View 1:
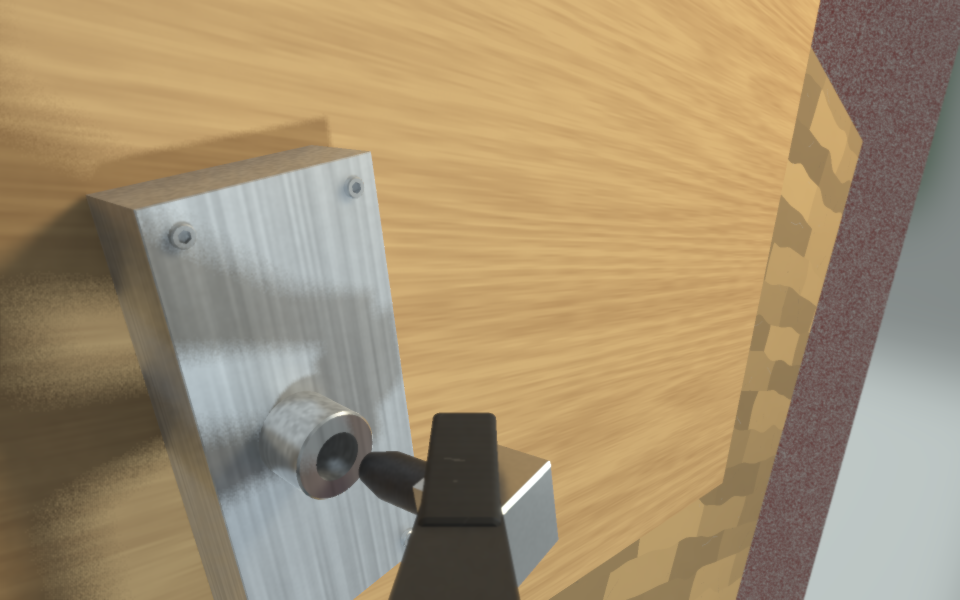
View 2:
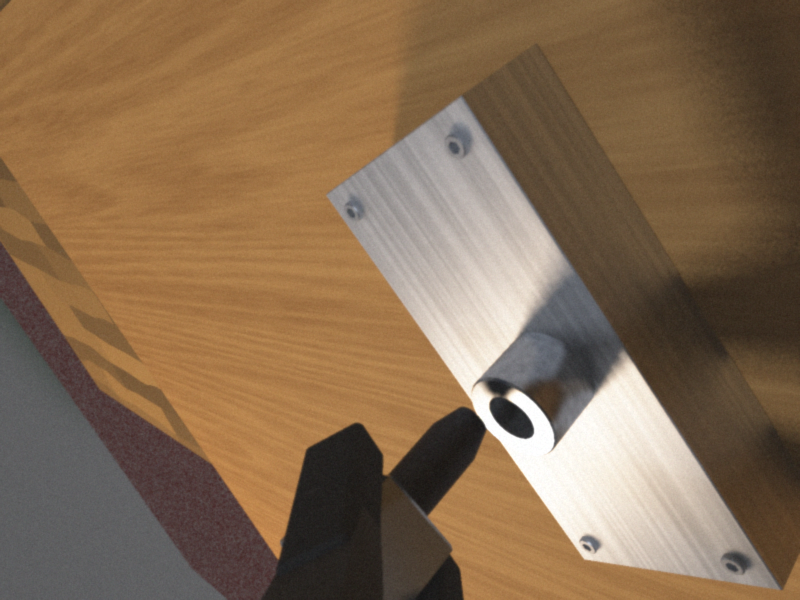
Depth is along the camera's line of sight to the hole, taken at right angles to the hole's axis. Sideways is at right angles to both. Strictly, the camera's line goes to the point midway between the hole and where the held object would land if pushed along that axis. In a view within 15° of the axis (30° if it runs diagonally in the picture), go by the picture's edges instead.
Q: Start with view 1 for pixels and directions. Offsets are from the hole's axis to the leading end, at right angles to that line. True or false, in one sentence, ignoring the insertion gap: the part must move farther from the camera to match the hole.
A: False, it must not move farther from the camera.

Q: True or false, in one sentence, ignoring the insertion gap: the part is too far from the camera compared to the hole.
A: True, it is too far from the camera.

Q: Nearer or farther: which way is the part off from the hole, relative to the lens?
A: Farther

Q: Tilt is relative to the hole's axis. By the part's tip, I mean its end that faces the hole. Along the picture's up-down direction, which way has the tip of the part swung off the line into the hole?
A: Downward
